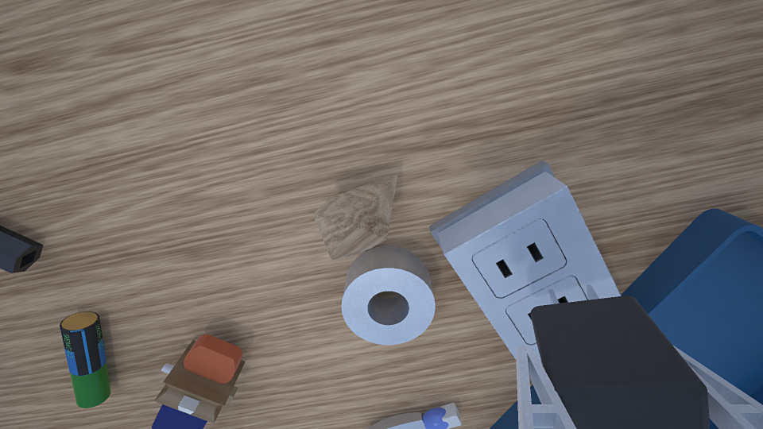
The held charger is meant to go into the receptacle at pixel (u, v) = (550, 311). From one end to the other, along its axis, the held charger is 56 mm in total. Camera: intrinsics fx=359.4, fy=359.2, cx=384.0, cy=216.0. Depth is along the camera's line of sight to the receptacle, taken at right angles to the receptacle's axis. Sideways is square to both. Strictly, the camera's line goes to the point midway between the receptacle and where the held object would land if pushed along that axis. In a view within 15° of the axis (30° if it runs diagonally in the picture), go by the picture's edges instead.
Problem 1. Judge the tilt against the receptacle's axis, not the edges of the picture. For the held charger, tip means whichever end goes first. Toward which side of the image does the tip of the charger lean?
Right
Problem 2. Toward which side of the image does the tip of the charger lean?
Right
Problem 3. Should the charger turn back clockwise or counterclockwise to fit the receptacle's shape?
counterclockwise
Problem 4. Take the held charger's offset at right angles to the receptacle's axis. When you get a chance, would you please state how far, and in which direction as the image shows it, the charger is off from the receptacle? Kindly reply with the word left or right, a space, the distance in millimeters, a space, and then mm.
right 10 mm
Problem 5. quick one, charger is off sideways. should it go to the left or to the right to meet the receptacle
to the left
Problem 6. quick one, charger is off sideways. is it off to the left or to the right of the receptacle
to the right
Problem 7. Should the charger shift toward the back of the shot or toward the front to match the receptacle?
Toward the back
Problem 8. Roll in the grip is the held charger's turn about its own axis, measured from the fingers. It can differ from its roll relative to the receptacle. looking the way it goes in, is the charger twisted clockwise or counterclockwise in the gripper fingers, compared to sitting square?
counterclockwise
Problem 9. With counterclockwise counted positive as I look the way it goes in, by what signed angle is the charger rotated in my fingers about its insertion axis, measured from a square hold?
16°
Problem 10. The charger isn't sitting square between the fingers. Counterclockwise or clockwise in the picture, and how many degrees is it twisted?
Counterclockwise, 16°
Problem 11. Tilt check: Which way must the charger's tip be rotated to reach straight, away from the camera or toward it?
The tip must be rotated 12° toward the camera.
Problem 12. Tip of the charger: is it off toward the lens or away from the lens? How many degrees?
Away from the lens, 12°
